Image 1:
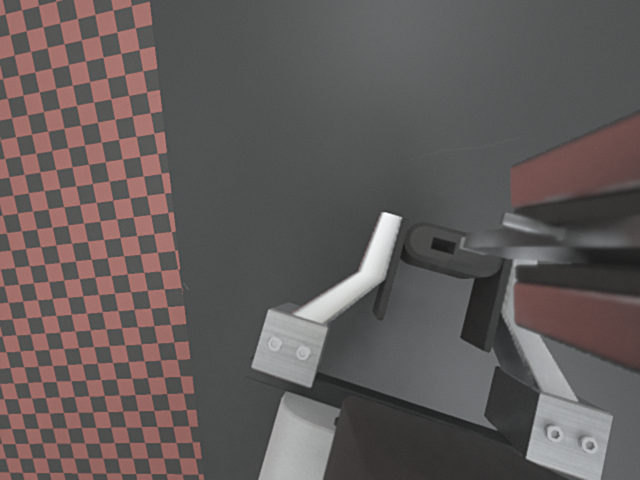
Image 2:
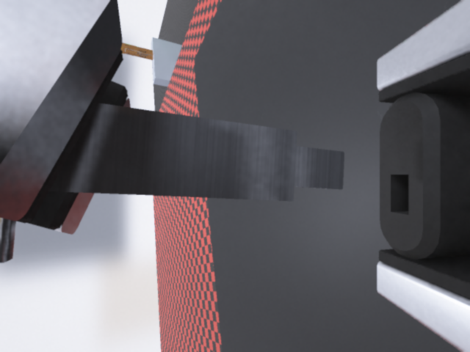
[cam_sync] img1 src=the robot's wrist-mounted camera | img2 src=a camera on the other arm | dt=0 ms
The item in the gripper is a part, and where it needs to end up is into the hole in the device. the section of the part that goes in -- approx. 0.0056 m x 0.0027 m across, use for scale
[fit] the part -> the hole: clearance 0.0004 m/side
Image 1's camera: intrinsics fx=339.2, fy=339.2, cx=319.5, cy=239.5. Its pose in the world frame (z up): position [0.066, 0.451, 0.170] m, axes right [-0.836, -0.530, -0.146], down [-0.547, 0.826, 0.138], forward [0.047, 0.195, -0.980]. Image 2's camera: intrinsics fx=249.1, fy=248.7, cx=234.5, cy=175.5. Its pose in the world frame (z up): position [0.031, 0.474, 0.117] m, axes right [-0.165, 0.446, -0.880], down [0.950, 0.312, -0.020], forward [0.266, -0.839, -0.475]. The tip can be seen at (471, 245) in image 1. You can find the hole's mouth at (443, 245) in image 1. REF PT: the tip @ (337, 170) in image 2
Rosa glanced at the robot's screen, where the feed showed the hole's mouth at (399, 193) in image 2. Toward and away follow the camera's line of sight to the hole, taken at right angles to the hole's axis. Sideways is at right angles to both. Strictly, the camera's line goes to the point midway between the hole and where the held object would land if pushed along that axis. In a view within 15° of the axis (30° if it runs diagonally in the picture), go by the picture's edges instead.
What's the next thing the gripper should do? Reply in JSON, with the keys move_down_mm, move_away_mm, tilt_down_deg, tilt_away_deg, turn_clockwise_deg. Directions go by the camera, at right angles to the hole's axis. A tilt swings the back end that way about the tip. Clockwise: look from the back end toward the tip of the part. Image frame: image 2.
{"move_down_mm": 3.7, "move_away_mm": 0.7, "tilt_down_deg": 4, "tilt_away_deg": 7, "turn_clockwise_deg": 1}
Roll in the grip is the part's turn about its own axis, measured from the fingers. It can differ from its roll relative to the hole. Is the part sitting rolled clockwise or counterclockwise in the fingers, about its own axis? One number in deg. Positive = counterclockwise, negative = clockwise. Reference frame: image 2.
-15.5
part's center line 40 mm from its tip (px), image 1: (597, 243)
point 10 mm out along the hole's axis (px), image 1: (454, 240)
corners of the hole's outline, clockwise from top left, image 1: (433, 236), (456, 242), (453, 254), (430, 248)
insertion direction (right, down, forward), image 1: [0.09, 0.15, 0.98]
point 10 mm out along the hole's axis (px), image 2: (345, 194)
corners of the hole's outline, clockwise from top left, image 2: (390, 174), (408, 174), (408, 215), (390, 211)
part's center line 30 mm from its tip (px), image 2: (126, 152)
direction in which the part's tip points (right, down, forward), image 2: [0.95, 0.07, 0.31]
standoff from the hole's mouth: 11.8 mm
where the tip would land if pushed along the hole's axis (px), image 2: (402, 171)
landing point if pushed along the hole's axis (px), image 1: (456, 251)
